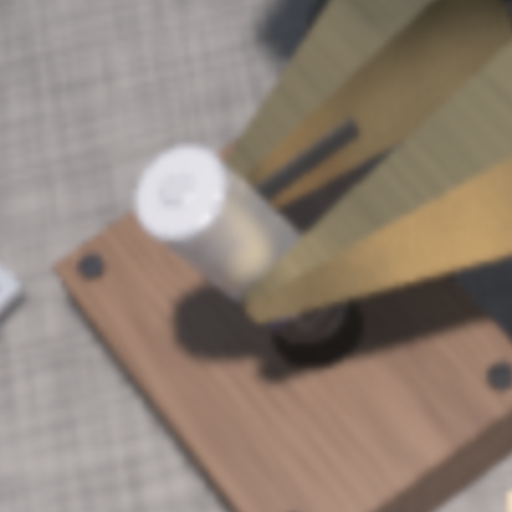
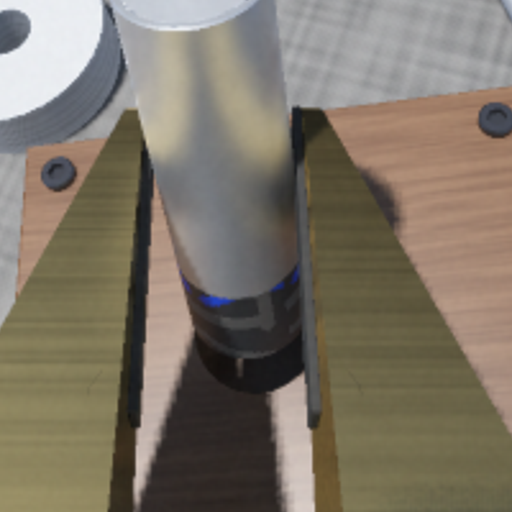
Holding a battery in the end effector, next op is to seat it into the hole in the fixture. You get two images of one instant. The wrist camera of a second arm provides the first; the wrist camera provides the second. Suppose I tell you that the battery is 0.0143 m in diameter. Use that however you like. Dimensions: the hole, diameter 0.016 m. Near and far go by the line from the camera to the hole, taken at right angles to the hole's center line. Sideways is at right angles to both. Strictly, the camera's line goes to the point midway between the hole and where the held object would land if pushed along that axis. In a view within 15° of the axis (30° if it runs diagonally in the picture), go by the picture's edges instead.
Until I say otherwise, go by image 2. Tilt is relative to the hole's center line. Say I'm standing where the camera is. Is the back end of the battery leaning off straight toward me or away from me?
Away
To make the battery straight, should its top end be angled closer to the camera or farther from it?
It should be angled closer to the camera.
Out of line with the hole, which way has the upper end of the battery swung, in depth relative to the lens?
Away from the lens
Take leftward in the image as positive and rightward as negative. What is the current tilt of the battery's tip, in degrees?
9°
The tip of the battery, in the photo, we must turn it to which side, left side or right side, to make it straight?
right
